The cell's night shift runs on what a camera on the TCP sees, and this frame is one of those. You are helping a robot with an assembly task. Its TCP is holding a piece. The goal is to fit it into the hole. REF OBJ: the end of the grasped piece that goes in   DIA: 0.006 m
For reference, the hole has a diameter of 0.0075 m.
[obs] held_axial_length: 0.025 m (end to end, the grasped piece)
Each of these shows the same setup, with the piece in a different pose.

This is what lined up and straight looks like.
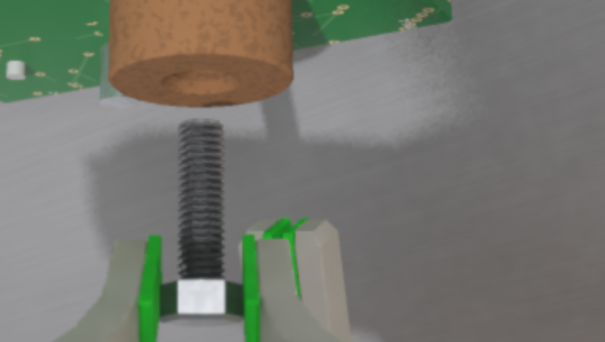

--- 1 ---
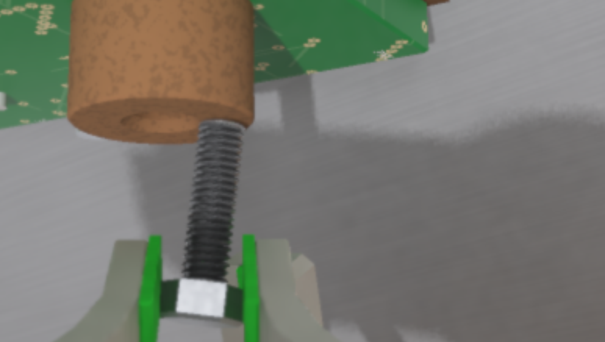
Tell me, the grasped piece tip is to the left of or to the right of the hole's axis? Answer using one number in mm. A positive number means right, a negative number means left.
8
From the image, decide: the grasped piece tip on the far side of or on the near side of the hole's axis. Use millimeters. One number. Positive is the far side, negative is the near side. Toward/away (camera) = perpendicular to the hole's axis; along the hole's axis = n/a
-1
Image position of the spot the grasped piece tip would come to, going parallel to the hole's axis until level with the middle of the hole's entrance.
[221, 121]

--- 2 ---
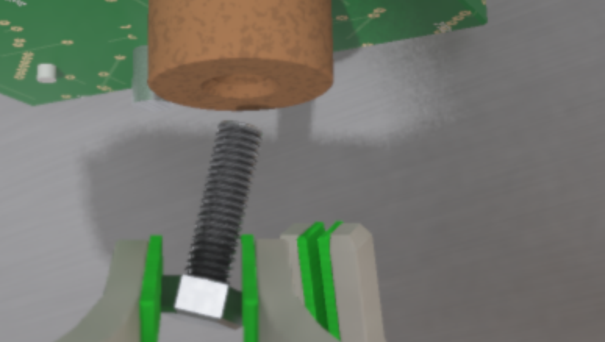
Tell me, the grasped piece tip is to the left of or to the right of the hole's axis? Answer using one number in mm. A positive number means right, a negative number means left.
0
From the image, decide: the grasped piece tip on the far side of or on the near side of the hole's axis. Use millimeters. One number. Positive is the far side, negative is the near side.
0
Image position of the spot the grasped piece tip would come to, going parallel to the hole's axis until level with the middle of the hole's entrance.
[240, 87]

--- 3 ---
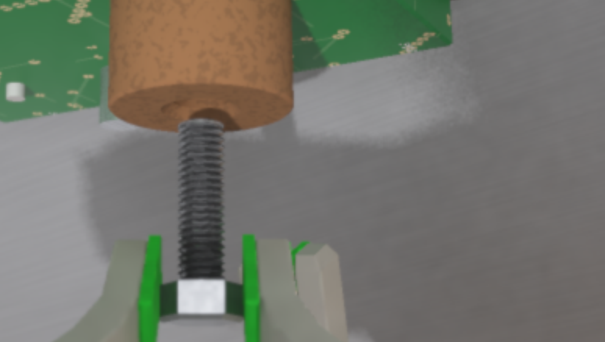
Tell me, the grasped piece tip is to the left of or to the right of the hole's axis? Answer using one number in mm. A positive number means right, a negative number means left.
0
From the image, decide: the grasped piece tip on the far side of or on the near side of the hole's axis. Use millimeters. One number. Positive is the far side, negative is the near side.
-1
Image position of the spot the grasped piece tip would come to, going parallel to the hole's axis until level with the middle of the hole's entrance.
[200, 108]

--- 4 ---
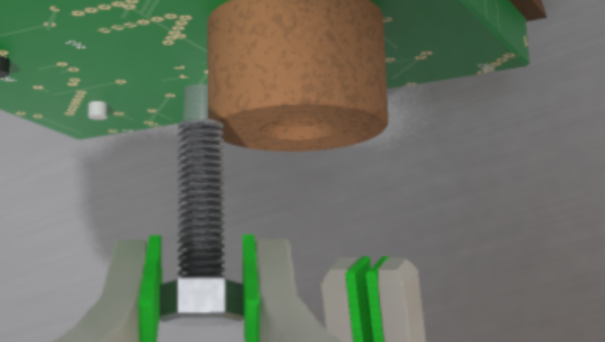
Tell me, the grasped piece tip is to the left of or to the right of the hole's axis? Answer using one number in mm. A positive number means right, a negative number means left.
-13
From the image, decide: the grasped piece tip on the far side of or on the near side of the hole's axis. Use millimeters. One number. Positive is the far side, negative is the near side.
-7
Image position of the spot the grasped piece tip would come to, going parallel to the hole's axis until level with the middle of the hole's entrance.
[200, 116]

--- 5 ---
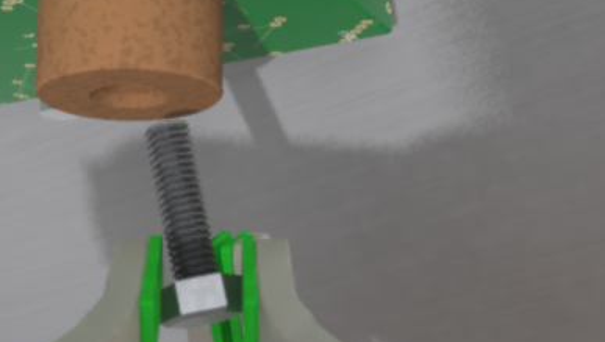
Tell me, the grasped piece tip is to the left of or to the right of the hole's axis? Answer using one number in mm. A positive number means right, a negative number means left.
5
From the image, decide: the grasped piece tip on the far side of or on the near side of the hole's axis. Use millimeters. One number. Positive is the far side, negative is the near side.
1
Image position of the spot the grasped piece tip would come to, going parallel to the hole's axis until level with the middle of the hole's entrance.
[166, 100]

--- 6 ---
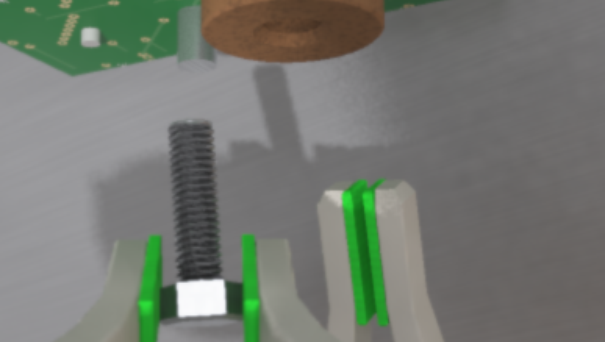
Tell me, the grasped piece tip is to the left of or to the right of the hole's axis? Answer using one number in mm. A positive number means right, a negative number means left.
-13
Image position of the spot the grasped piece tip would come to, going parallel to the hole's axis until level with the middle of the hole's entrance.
[190, 33]

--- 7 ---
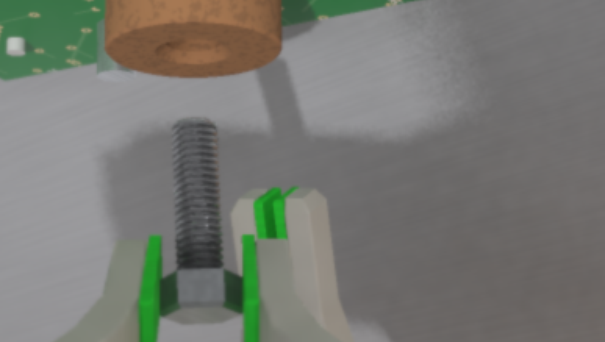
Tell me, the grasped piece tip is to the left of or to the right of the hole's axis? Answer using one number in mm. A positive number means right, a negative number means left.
0
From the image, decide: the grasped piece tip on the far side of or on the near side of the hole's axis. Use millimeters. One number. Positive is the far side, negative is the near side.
-3
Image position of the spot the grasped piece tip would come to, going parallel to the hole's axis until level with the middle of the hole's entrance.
[194, 45]
